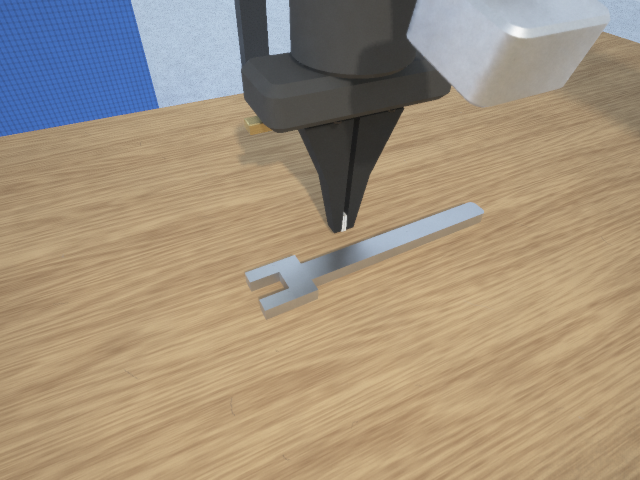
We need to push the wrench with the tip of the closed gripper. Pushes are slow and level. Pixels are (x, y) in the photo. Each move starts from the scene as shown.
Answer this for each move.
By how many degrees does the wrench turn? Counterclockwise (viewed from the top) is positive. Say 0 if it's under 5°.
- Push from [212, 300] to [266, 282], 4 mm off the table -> 0
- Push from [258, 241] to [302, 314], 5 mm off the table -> 25
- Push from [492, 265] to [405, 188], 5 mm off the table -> 31
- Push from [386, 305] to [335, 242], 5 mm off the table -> -18
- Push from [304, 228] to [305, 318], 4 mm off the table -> 26
